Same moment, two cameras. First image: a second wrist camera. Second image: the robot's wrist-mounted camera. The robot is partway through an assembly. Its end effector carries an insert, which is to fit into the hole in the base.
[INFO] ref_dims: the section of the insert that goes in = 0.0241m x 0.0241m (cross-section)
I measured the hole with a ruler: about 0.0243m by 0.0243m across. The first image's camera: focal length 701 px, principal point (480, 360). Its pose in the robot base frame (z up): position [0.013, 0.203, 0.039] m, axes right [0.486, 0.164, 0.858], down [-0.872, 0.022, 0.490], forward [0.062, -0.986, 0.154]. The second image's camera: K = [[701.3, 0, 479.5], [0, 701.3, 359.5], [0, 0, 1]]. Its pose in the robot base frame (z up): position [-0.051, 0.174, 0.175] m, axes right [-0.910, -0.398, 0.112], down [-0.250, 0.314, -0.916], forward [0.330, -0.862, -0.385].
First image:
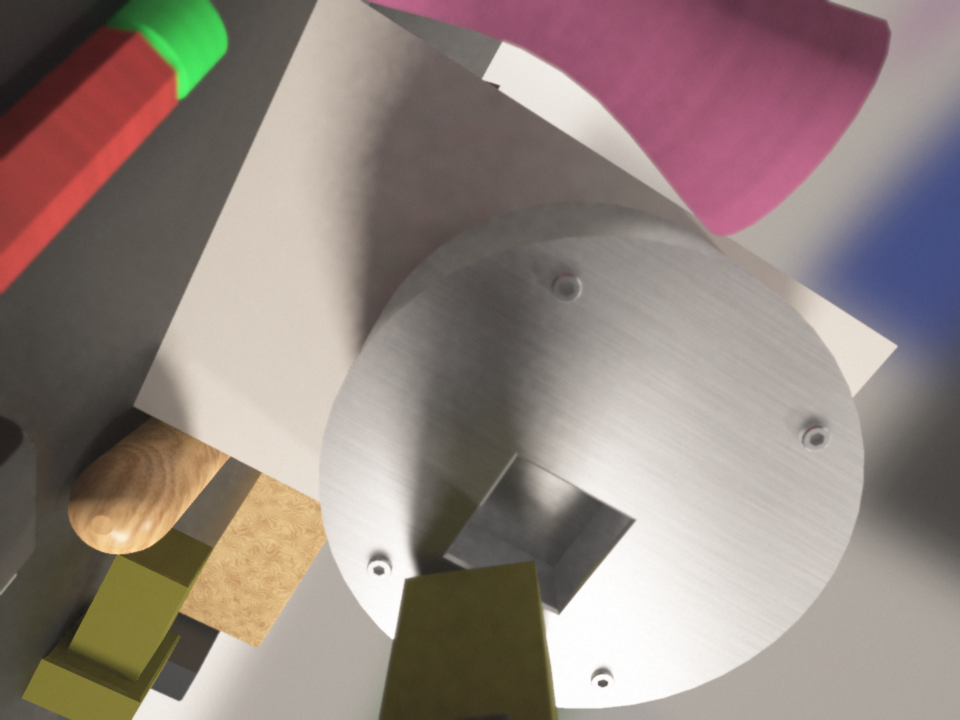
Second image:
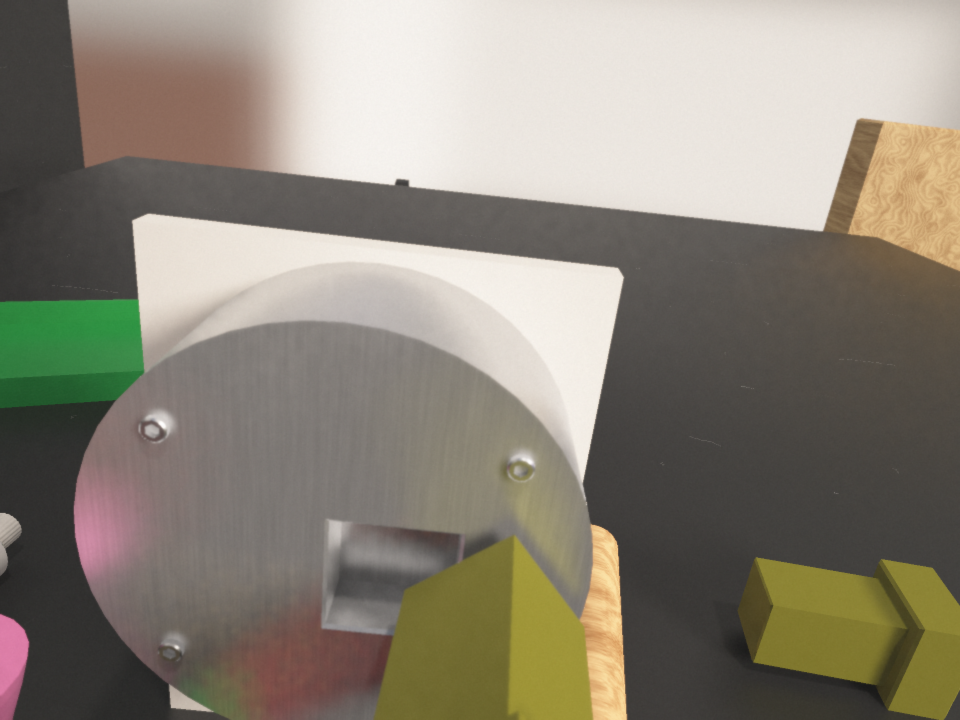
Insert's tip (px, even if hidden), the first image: (479, 621)
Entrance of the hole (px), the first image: (538, 538)
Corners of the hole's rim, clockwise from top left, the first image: (517, 457), (632, 520), (558, 612), (447, 555)
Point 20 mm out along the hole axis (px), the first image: (544, 614)
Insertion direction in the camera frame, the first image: [0.03, -0.35, 0.93]
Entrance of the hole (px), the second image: (390, 582)
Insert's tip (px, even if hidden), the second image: (494, 606)
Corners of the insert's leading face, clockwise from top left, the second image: (409, 588), (513, 536), (579, 623), (477, 669)
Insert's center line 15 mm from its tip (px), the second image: (490, 669)
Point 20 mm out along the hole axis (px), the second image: (374, 666)
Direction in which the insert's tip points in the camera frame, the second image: [0.07, -0.38, 0.92]
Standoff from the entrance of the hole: 2.8 mm
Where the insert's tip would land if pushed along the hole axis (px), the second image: (494, 595)
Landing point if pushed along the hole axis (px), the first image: (480, 611)

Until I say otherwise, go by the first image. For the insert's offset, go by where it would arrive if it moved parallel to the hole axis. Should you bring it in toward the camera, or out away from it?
In toward the camera

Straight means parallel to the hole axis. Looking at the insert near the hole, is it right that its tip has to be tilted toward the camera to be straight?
Yes

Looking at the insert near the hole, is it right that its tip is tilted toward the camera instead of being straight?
No

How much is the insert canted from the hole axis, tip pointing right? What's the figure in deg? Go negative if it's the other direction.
-1

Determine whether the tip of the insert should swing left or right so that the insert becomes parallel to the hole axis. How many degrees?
1 degree right

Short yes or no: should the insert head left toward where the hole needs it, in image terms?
No

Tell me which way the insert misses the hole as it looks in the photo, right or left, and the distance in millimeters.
Left, 10.9 millimeters
